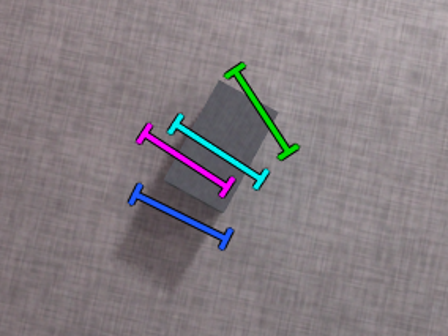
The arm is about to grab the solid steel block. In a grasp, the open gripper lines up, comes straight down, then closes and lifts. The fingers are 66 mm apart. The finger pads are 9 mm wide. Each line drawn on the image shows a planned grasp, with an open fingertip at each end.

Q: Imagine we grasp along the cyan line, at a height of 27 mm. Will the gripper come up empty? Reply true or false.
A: false
